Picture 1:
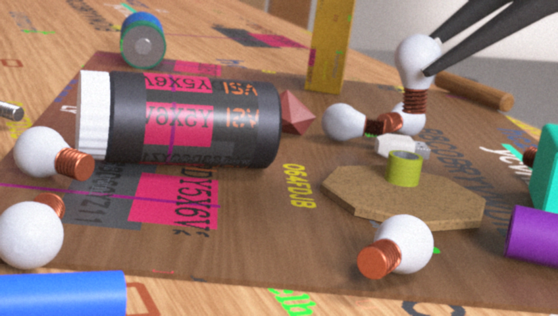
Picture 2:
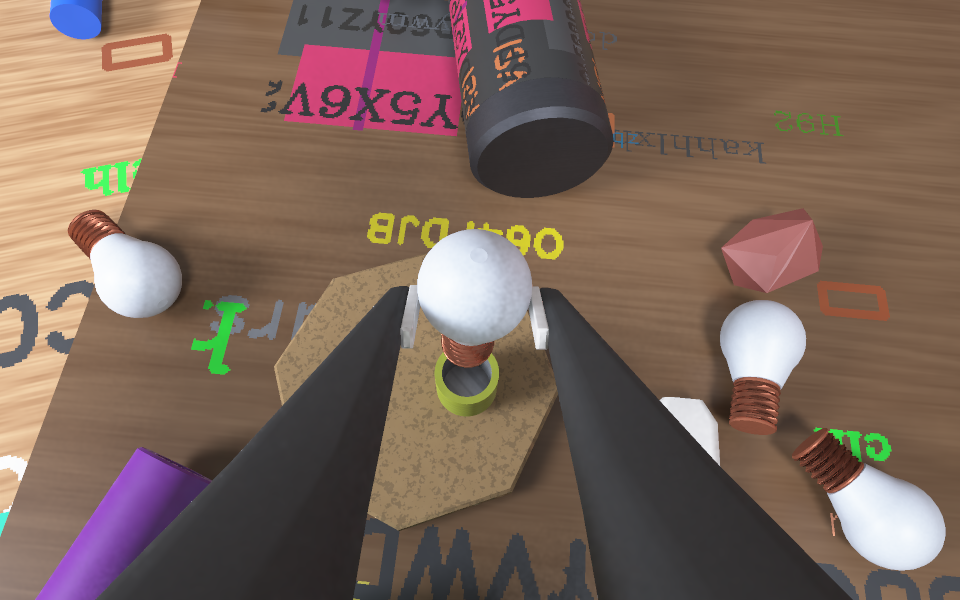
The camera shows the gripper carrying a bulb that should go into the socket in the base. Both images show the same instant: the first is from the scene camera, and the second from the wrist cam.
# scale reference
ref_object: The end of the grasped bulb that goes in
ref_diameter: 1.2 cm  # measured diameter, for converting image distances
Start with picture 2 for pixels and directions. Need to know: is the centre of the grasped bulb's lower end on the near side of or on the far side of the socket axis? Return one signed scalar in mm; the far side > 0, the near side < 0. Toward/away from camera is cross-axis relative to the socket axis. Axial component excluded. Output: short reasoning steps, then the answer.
Picture 2: lower end at (467, 344), socket at (466, 372)
Picture 1: lower end at (413, 112), socket at (405, 155)
Let g be the gap along the axis, d the offset away from picture 2's camera, and s the offset to the right in picture 2
s ≈ 0.1 mm
In picture 2 it looks 6.3 mm out along the axis: 0.3 g + 0.95 d = 6.3
In picture 1 it looks 20.6 mm out along the axis: 0.97 g - 0.09 d + 0.24 s = 20.6
Solving: g = 21.2 mm, d = -0.1 mm
So: -0.1

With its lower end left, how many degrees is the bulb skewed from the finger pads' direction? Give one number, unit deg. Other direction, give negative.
3

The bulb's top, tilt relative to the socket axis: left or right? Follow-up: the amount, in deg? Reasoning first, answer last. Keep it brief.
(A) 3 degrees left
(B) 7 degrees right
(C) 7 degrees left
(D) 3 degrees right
Lower end at (467, 344)
30 mm back along its center line: (476, 274)
If it were straight, that would be at (467, 288)
The difference has a component of 8.7 px right
At about 5.48 px/mm, that's 8.7 / 5.48 = 1.6 mm
Its top leans asin(1.6 / 30) = 3° that way, so its lower end points left
So: D

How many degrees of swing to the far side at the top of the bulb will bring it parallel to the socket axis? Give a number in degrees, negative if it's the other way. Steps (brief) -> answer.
If it were straight, the bulb would be seen about 20° from end-on
It's seen about 26° from end-on
Its top leans 26 - 20 = 6° to the far side, so its lower end points to the near side
So: -6
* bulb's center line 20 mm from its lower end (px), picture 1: (416, 69)
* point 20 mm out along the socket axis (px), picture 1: (413, 114)
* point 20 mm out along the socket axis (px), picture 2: (467, 346)
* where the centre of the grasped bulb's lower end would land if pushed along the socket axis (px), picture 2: (467, 372)
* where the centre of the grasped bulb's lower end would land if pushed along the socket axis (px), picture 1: (405, 155)
